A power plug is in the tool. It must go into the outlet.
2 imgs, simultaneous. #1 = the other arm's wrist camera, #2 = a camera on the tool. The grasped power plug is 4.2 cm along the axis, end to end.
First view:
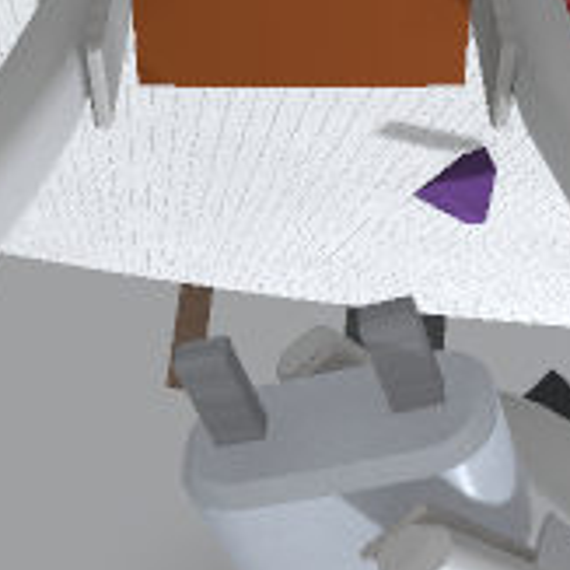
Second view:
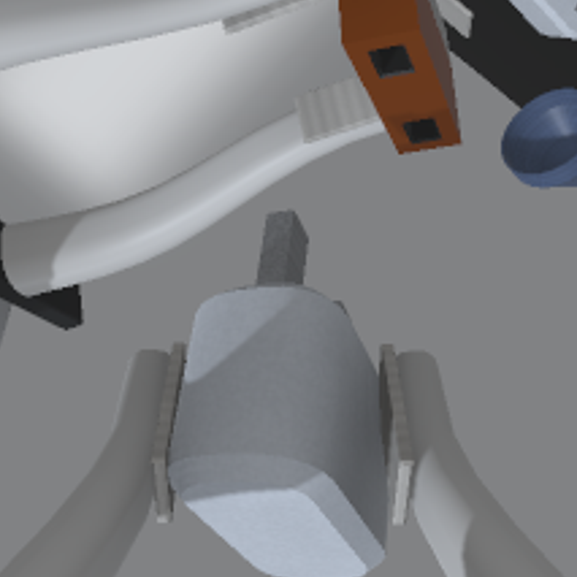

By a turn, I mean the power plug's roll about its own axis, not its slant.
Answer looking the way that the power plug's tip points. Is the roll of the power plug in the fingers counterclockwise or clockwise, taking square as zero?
counterclockwise
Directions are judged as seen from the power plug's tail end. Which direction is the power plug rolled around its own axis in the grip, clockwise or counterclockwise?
counterclockwise
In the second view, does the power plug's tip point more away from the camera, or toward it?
away
